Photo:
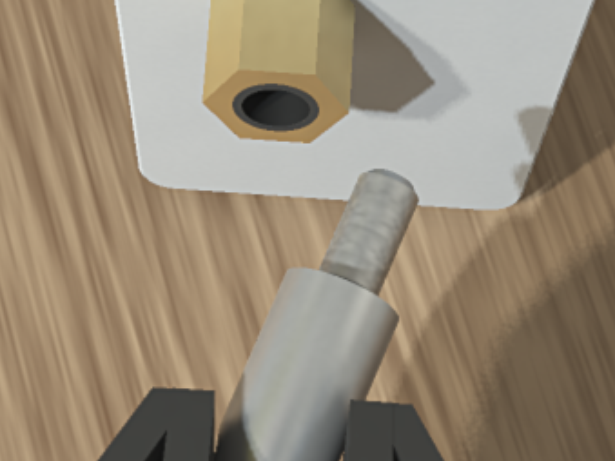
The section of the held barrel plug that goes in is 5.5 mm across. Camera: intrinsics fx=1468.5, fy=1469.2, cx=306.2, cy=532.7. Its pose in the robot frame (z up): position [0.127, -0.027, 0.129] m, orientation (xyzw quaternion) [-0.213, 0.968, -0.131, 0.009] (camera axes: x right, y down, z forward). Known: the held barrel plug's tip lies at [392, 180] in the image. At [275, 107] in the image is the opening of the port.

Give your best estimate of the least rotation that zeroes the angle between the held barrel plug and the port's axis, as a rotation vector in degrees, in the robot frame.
[8, 3, 19]
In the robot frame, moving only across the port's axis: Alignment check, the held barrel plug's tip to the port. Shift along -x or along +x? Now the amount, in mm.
+x, 9.7 mm
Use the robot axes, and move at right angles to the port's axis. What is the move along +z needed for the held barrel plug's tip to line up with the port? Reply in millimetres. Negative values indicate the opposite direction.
-5.8
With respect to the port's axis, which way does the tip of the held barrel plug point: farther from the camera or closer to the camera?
Closer
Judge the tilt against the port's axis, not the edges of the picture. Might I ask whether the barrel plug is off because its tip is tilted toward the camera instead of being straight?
Yes
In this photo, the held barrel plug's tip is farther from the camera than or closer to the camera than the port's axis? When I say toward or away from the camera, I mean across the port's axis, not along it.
Closer
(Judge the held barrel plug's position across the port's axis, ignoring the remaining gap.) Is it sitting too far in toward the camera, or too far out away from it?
Too far in toward the camera
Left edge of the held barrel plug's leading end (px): [371, 171]
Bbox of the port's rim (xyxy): [241, 88, 309, 126]
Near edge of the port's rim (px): [275, 89]
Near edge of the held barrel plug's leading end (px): [392, 171]
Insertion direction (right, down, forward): [0.06, -0.96, 0.26]
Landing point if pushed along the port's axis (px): [397, 80]
